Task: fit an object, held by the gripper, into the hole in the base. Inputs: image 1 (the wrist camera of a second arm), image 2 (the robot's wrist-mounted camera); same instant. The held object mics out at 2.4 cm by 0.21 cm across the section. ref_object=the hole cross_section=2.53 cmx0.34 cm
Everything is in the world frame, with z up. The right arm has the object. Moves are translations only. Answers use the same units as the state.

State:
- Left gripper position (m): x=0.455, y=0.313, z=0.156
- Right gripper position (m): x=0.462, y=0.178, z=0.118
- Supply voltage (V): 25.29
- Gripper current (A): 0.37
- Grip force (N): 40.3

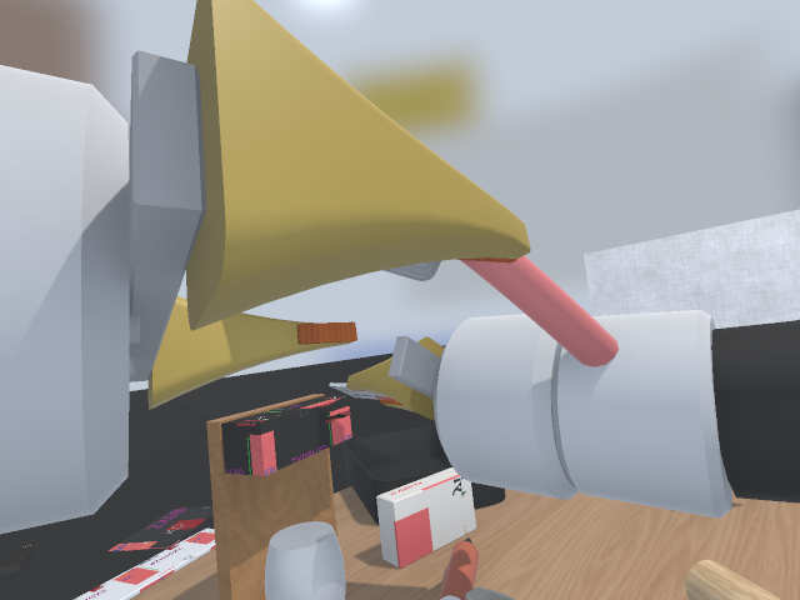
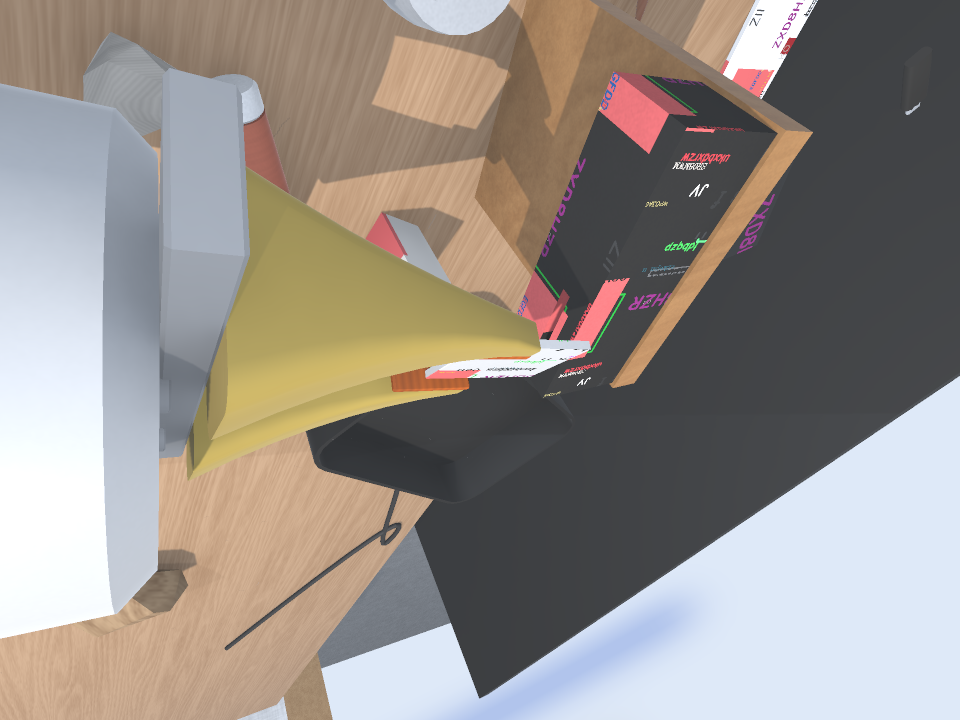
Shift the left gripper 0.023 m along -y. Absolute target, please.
x=0.455, y=0.290, z=0.156
